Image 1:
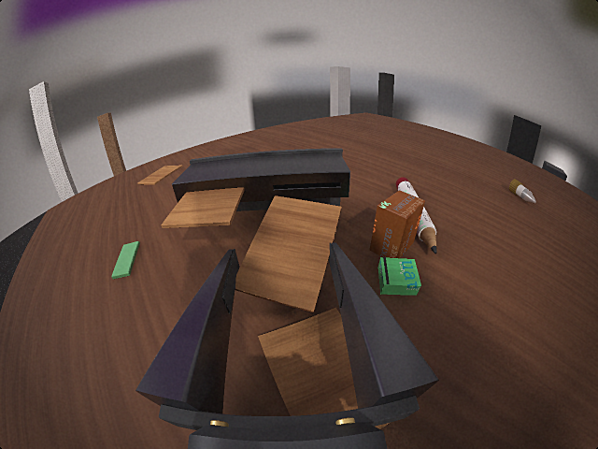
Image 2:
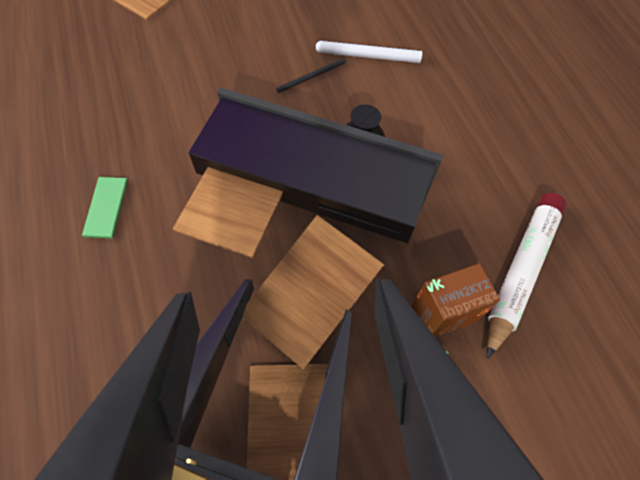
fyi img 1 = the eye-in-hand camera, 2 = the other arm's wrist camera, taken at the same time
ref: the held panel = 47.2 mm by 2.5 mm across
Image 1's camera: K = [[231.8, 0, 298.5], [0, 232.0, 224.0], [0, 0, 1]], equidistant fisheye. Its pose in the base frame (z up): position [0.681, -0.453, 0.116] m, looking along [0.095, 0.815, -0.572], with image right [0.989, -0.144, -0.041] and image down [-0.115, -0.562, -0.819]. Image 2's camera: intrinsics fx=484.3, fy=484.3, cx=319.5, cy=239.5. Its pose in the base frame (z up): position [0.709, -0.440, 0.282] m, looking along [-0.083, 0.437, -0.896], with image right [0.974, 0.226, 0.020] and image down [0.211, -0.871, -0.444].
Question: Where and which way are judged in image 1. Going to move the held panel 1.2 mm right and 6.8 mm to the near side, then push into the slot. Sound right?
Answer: No. Swing the held panel's rear end 19.7° right and 16.5° to the near side, pivoting on its tip. Then make that move, and guide it straight in.
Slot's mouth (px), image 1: (307, 186)
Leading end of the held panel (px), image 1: (307, 201)
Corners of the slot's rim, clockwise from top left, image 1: (273, 185), (340, 182), (340, 186), (273, 189)
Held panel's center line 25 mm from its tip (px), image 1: (296, 230)
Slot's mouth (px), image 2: (358, 218)
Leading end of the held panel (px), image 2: (350, 239)
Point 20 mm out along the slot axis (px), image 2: (346, 248)
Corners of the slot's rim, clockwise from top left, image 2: (318, 203), (400, 230), (399, 233), (318, 206)
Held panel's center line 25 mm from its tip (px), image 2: (322, 274)
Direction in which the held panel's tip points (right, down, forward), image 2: [0.62, -0.78, 0.08]
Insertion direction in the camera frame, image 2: [0.35, -0.84, 0.42]
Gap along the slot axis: 10.8 mm
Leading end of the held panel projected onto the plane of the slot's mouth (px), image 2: (356, 223)
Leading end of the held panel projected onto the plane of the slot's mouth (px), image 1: (306, 194)
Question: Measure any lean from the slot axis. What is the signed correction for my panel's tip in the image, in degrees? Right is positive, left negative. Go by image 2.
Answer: -16.9°
